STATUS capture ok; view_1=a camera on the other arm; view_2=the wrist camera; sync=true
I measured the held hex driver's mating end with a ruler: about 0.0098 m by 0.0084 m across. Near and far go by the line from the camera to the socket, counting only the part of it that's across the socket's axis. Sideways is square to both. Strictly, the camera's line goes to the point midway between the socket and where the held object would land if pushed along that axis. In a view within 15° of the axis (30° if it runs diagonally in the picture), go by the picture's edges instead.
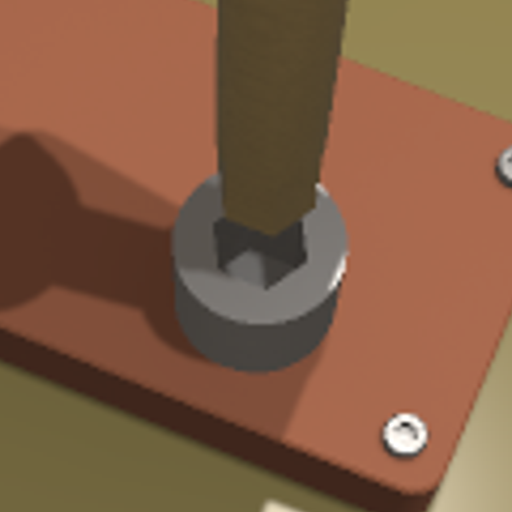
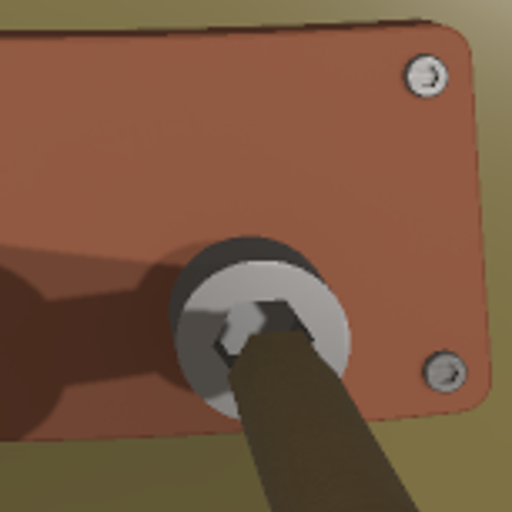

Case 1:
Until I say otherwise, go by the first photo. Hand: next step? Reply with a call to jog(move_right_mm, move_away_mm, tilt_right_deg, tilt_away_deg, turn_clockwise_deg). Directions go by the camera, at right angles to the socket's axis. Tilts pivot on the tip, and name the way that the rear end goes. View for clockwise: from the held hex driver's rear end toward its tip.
jog(-0.1, 0.2, 0, 0, 0)
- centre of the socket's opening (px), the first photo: x=260, y=242
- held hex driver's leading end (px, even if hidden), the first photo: x=266, y=192
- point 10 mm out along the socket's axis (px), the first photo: x=264, y=193
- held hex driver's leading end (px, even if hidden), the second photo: x=278, y=371
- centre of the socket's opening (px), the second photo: x=263, y=342
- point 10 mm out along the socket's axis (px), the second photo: x=275, y=369
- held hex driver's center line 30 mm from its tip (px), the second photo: x=325, y=474
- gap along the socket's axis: 10.5 mm
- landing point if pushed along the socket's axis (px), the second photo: x=265, y=343
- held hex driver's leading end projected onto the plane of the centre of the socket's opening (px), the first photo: x=261, y=244
